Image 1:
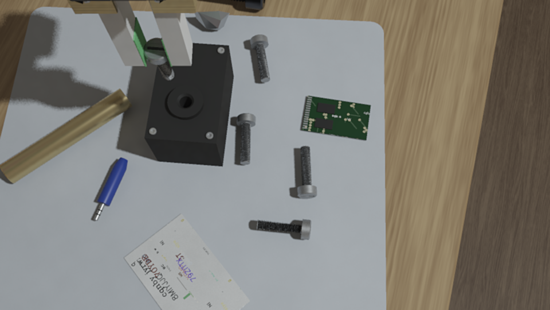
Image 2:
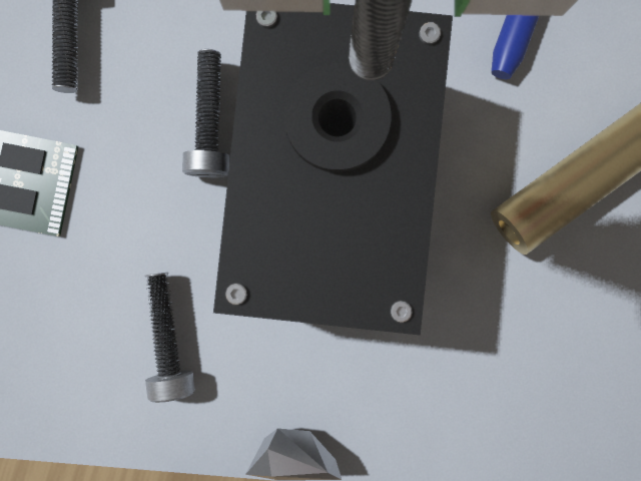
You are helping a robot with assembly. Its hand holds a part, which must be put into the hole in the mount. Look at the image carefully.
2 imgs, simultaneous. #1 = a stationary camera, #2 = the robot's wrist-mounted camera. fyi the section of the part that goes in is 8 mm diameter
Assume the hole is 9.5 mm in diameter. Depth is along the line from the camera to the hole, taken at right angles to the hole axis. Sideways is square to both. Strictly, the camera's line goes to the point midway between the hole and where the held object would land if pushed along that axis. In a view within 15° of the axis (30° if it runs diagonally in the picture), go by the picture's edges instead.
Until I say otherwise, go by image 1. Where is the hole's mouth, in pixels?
(185, 101)
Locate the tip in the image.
(168, 75)
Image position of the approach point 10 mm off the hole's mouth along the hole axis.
(183, 95)
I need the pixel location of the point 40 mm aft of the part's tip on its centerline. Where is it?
(156, 49)
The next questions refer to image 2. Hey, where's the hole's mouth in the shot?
(337, 116)
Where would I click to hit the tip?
(371, 59)
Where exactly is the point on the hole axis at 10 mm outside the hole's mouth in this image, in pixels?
(338, 105)
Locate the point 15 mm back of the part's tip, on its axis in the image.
(380, 15)
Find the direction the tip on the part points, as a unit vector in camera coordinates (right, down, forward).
[0.00, 0.11, 0.99]
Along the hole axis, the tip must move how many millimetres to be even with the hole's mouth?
40 mm
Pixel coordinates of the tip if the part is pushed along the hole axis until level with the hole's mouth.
(357, 115)
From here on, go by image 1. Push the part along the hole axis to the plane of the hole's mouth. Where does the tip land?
(178, 101)
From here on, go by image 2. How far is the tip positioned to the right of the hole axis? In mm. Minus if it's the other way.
5
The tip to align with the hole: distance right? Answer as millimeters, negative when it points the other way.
-5
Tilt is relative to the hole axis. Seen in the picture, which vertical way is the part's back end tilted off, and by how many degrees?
Up, 5°
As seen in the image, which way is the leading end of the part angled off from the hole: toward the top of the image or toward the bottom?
bottom
